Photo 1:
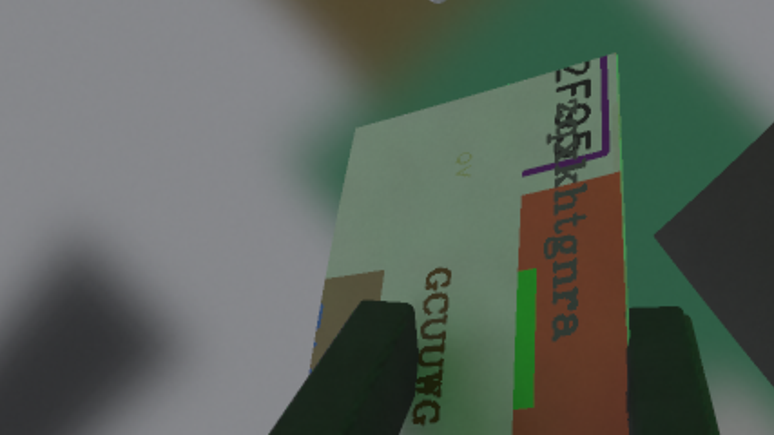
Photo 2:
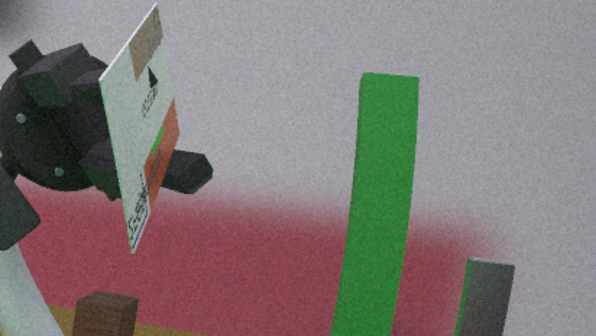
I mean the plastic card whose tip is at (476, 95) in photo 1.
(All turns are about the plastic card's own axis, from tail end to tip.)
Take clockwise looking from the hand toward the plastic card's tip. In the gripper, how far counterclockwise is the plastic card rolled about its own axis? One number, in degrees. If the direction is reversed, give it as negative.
24
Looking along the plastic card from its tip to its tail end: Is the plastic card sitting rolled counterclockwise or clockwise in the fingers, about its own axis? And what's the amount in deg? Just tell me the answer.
clockwise, 24°
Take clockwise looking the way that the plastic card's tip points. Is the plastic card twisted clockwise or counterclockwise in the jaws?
counterclockwise
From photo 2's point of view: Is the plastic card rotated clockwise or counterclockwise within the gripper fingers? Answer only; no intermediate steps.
clockwise
